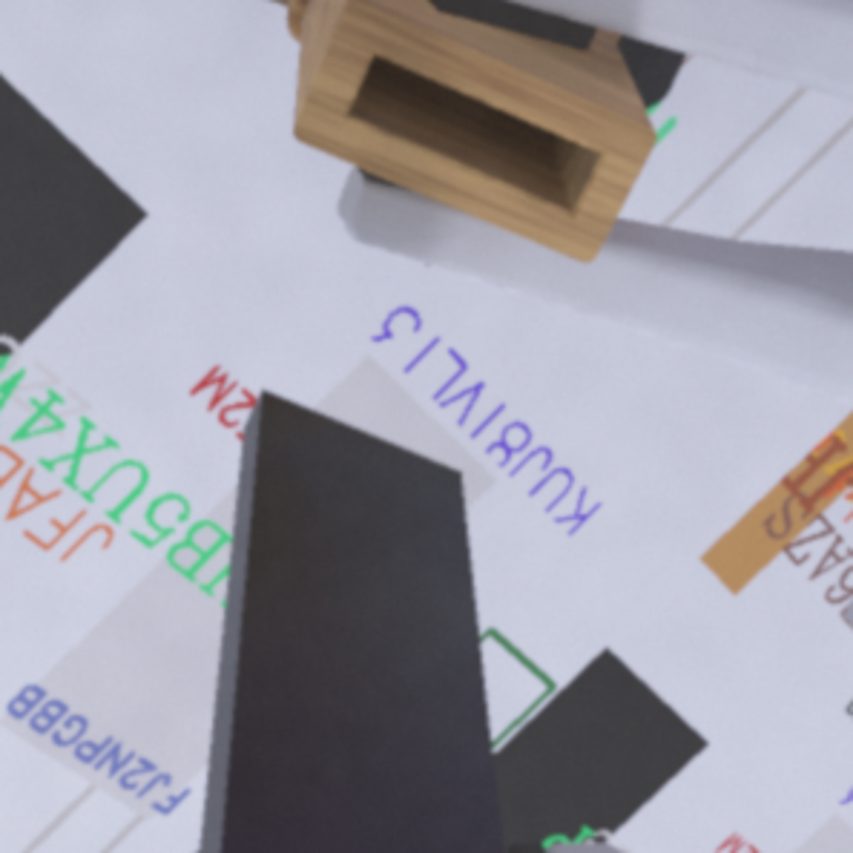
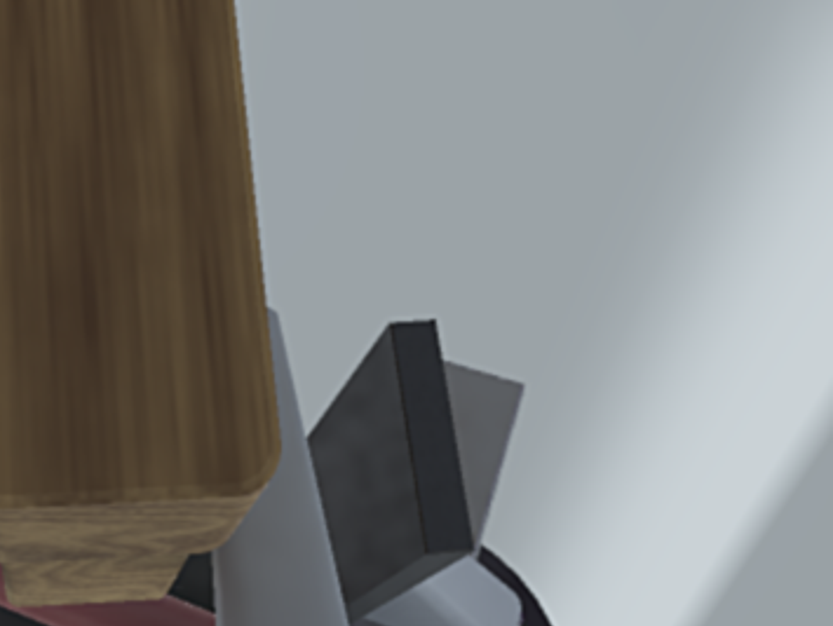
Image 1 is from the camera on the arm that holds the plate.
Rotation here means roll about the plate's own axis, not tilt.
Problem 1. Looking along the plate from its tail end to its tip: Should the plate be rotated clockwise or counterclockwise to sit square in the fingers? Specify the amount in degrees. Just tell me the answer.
counterclockwise, 26°
